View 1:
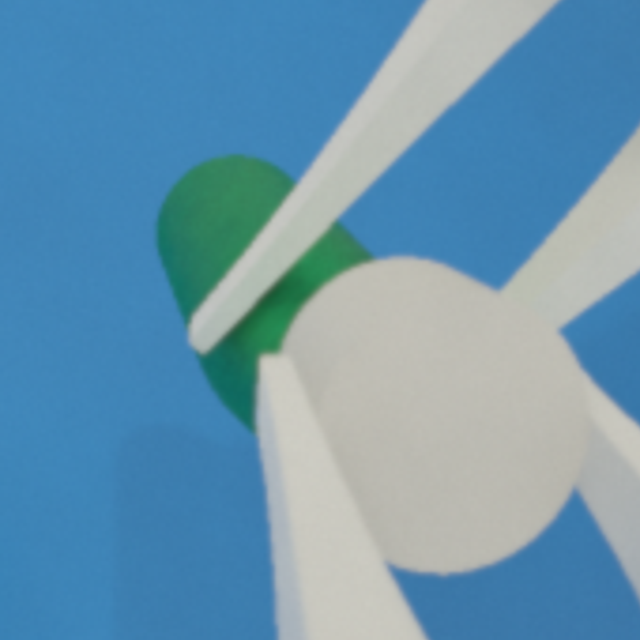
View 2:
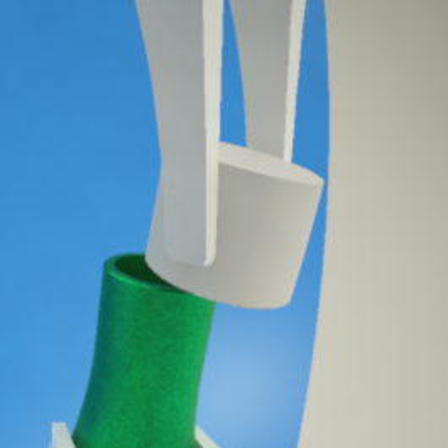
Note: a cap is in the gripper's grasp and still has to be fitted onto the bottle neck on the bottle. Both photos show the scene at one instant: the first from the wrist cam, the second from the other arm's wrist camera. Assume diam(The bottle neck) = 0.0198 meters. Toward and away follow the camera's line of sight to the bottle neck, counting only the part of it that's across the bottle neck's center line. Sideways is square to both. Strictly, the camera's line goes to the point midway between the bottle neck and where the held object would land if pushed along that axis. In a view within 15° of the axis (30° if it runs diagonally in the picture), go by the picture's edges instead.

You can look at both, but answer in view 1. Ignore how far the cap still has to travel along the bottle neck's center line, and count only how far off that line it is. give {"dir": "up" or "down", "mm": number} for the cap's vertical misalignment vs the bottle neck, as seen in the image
{"dir": "up", "mm": 10.1}
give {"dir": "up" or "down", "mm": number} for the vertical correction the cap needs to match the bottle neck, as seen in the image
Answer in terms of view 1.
{"dir": "down", "mm": 10.1}
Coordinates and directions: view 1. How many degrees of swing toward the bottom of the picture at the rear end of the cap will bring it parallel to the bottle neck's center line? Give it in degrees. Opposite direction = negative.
+5
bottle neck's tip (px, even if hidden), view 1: [390, 472]
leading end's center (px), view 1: [397, 382]
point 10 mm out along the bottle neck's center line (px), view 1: [415, 512]
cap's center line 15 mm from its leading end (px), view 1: [441, 422]
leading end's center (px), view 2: [218, 274]
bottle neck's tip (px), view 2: [161, 269]
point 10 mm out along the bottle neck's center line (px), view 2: [169, 211]
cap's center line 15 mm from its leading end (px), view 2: [240, 184]
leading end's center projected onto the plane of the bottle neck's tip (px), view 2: [216, 287]
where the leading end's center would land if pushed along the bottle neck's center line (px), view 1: [392, 375]
